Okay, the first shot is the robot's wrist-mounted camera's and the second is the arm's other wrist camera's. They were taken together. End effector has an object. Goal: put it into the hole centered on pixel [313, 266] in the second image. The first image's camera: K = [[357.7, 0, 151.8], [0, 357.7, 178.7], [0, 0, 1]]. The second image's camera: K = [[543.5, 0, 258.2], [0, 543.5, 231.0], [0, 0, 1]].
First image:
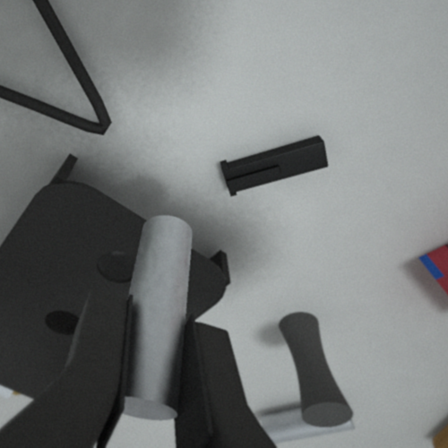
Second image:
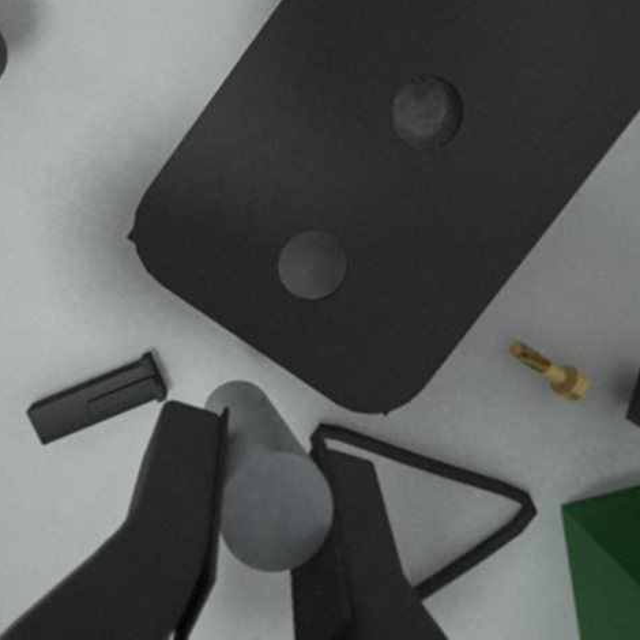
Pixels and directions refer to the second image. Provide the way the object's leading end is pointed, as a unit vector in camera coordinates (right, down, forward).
[-0.15, 0.07, 0.99]

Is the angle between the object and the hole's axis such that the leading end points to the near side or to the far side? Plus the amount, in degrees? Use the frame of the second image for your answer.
Far side, 10.0°

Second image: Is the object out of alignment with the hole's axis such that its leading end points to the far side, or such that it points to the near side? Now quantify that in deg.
Far side, 10.0°

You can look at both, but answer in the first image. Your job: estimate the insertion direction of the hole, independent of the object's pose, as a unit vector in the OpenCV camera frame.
[0.07, -0.52, 0.85]

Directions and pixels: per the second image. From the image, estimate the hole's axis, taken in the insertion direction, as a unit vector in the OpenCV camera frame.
[-0.07, -0.14, 0.99]

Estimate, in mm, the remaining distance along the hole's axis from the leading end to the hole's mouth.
11.3 mm

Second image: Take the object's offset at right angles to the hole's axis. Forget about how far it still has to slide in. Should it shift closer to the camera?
Yes

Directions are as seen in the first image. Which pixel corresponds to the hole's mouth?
(118,267)

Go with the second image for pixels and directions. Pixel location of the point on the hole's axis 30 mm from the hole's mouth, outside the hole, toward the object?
(349,307)

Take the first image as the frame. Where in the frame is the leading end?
(167,231)

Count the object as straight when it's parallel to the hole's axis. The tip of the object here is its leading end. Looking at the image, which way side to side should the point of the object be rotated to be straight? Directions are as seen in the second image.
Right

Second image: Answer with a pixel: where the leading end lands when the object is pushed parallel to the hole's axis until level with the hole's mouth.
(235,389)

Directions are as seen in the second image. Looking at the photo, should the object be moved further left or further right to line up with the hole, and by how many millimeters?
Further right, 22.7 mm

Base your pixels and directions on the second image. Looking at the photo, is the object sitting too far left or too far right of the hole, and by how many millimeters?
Too far left, 22.7 mm

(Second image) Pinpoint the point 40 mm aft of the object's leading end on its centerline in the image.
(276,510)

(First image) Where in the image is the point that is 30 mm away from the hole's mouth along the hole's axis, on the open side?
(100,353)

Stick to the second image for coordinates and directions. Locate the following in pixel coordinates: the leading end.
(237,415)

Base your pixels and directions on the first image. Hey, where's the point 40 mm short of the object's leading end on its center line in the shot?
(141,407)

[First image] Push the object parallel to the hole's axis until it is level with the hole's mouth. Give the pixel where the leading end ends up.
(168,206)

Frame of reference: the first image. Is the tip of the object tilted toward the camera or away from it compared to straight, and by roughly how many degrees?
Toward the camera, 12.3°

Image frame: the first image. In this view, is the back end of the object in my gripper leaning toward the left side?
Yes

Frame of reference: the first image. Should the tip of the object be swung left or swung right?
It should be swung left.
